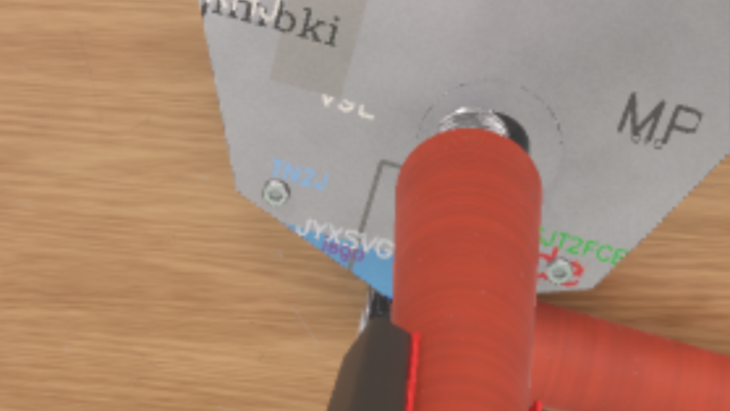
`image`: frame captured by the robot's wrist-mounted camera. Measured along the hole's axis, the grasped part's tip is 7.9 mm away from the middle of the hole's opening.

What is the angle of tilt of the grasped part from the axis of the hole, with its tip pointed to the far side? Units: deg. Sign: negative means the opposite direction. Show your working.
If it were straight, the grasped part would be seen about 24° from end-on
It's seen about 25° from end-on
Its tail end leans 25 - 24 = 1° to the far side, so its tip points to the near side
So: -1

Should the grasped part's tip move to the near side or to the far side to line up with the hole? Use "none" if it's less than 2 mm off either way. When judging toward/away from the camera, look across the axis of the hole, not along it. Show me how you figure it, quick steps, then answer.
Tip at (471, 141), hole at (489, 149)
Gap along the axis ≈ 7.9 mm
Pushed straight in, it lands at (472, 125)
Its miss has a component of 23.1 px to the near side
Scale that way ≈ 4.43 px/mm
Offset = 23.1 / 4.43 = 5.2 mm
So: Far side

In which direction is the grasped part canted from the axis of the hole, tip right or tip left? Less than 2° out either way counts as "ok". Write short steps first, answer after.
Tip at (471, 141)
50 mm back along its center line: (465, 266)
If it were straight, that would be at (465, 265)
The difference has a component of 0.1 px right
At about 6.0 px/mm, that's 0.1 / 6.0 = 0.0 mm
Its tail end leans asin(0.0 / 50) = 0° that way
So: ok

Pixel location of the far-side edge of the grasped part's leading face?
(470, 173)

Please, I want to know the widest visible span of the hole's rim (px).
82 px

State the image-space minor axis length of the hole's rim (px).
74 px

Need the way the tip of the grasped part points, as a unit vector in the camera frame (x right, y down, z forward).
[0.09, -0.43, 0.90]

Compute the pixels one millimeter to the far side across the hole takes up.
4.4
